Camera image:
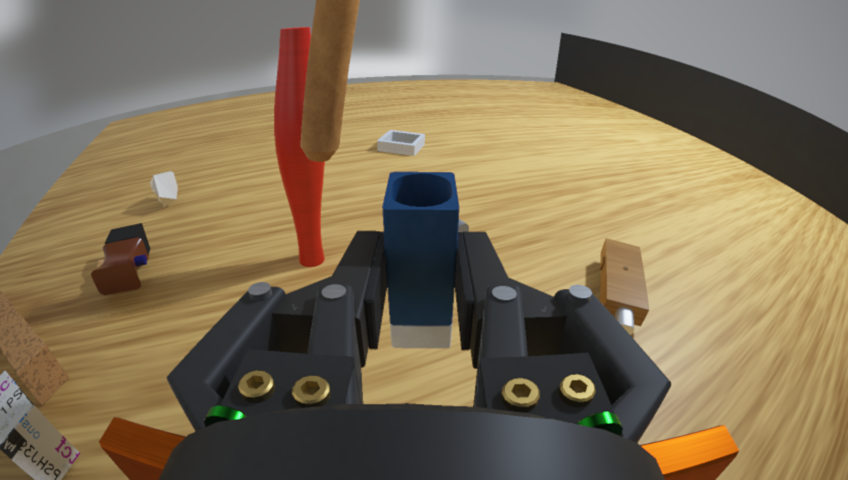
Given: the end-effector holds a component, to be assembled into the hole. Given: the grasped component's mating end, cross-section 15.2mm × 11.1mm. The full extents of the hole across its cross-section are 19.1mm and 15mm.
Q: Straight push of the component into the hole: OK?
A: Not yet. Swing the component's back end 10° left, pivoting on its leading end. Twist it 8° clockwise, as seen from its back end. Move the component 27 mm right and 23 mm toward the camera. Then push it straight in.

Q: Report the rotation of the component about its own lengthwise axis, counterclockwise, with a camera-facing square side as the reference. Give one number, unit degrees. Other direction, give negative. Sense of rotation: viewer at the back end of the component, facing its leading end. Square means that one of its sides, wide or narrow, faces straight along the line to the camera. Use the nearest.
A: -5

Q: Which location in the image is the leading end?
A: (319, 156)

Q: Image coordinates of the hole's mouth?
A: (421, 188)

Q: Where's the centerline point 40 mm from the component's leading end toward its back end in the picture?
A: (335, 17)

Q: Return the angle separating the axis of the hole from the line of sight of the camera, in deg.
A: 65°

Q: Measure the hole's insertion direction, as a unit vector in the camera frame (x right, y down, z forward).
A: [-0.01, 0.84, 0.54]

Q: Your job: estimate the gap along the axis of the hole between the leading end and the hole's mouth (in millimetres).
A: 2 mm

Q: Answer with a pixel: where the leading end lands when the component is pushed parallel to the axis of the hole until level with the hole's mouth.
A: (320, 162)

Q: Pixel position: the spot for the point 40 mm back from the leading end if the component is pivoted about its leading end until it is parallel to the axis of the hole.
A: (308, 17)

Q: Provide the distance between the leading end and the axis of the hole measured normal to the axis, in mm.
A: 35 mm
